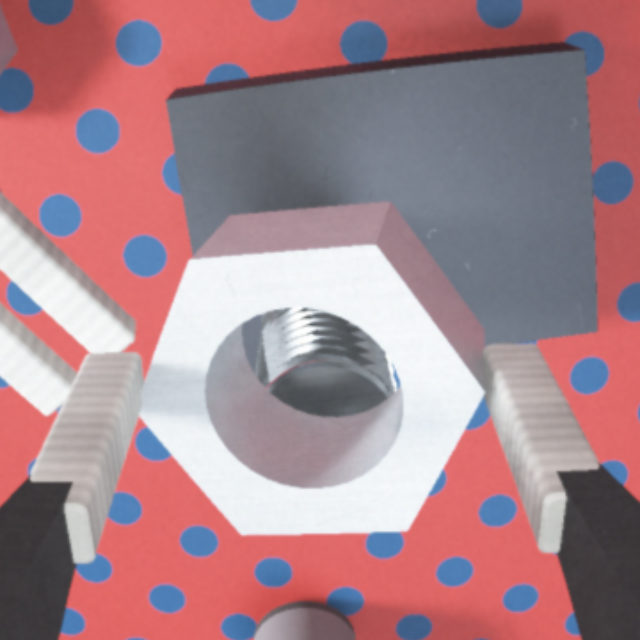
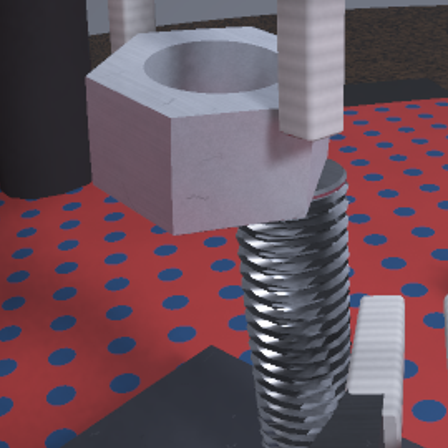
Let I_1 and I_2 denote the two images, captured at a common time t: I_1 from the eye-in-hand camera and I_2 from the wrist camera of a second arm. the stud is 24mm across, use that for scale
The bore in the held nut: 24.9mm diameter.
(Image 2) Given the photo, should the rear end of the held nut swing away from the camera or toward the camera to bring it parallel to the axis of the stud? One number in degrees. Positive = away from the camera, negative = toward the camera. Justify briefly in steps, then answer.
If it were straight, the held nut would be seen about 69° from end-on
It's seen about 61° from end-on
Its rear end leans 69 - 61 = 8° toward the camera, so its leading end points away from the camera
So: 8
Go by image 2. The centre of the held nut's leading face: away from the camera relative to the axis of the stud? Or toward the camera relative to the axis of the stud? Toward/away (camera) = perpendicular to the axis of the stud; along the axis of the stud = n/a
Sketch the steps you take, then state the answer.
Image 2: leading end at [213, 170], stud at [289, 173]
Image 1: leading end at [327, 339], stud at [326, 430]
Let g be the gap along the axis, d the offset away from image 2's camera, and s the offset to the right in image 2
s ≈ -14.4 mm
In image 2 it looks 1.4 mm out along the axis: 0.93 g + 0.37 d + 0.02 s = 1.4
In image 1 it looks 0.7 mm across the axis (right is positive): 0.78 d - 0.63 s = 0.7
Solving: g = 6.1 mm, d = -10.7 mm
So: toward
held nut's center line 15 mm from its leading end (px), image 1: [310, 383]
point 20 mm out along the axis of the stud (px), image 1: [329, 499]
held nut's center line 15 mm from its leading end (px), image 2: [215, 93]
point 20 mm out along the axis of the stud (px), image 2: [285, 75]
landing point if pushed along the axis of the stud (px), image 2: [216, 201]
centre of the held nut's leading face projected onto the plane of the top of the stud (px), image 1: [326, 323]
